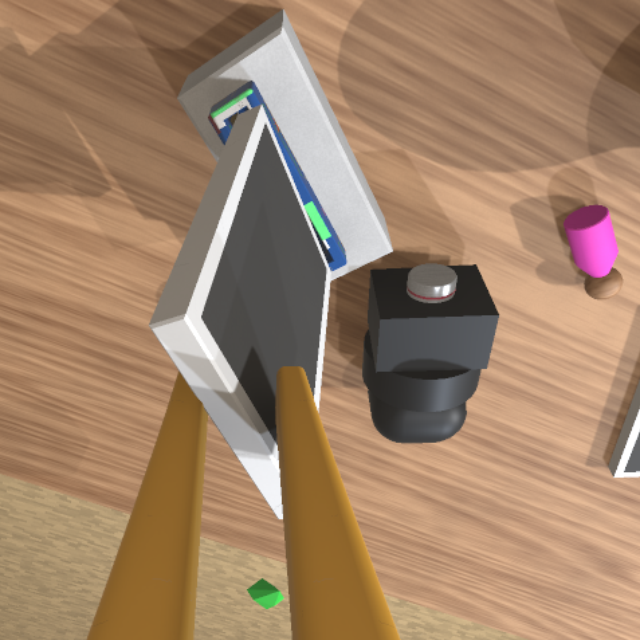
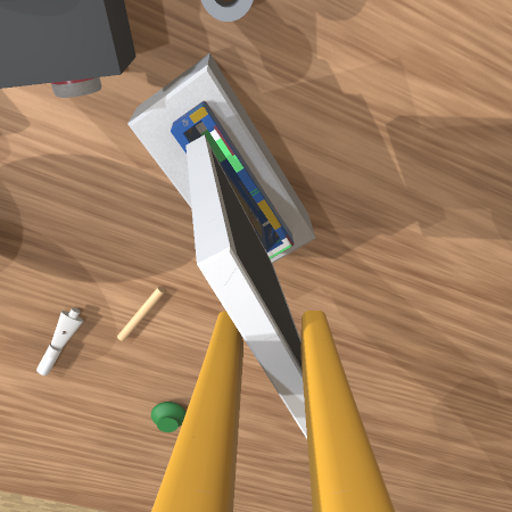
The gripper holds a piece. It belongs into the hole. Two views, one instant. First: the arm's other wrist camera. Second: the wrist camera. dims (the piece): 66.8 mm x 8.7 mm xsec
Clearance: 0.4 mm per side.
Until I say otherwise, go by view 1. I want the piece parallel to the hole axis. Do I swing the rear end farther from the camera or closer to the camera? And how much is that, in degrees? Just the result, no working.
3° closer

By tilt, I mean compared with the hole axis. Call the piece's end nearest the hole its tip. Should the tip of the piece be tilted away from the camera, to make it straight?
Yes

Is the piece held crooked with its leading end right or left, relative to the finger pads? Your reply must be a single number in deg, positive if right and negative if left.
9

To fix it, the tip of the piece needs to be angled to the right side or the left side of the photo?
It needs to be angled to the left side.

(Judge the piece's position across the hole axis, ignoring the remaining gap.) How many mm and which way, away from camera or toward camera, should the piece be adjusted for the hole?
4 mm away from the camera.

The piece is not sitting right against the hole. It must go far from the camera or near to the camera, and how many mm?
Far from the camera, by 4 mm.

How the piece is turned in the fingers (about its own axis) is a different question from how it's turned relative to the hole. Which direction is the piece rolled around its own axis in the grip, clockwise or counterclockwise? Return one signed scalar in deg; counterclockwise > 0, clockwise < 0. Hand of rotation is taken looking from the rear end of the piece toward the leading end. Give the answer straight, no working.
25

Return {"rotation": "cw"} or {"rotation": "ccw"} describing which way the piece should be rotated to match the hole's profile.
{"rotation": "ccw"}
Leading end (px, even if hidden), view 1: (288, 199)
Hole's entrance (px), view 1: (282, 195)
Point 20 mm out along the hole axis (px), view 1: (281, 219)
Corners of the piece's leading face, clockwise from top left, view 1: (240, 115), (261, 106), (329, 270), (311, 276)
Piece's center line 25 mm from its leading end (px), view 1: (280, 234)
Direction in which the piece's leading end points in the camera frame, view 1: [0.17, -0.70, 0.70]
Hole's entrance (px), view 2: (236, 192)
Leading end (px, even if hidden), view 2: (232, 209)
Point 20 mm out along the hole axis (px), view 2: (237, 209)
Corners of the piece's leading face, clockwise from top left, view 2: (188, 145), (203, 136), (271, 264), (257, 271)
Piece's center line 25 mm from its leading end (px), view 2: (238, 230)
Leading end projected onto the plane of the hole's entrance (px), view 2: (232, 199)
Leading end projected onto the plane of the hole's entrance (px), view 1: (288, 186)

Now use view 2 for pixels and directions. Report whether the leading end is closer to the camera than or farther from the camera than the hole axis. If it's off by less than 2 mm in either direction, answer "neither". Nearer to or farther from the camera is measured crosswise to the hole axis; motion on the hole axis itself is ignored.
Farther

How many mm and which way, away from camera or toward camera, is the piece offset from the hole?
4 mm away from the camera.
